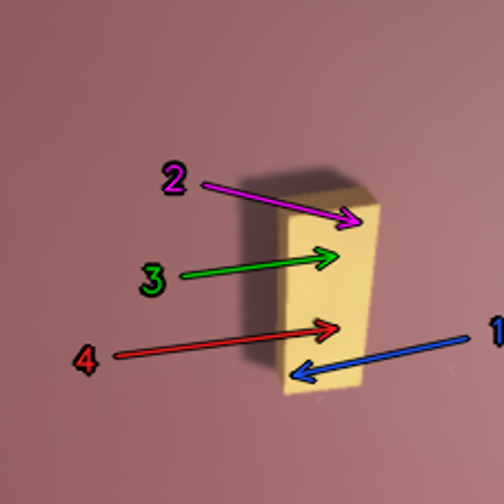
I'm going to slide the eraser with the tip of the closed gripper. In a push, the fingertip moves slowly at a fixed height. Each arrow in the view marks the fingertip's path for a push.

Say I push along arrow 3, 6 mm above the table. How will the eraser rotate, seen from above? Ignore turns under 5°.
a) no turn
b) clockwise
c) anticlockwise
b
